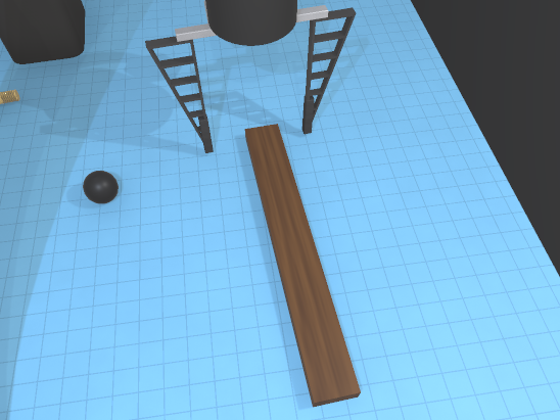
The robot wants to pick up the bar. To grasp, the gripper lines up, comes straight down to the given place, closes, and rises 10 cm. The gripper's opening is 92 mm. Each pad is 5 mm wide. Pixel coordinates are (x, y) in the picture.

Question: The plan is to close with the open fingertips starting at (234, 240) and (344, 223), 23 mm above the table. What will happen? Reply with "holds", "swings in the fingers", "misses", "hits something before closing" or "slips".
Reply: misses
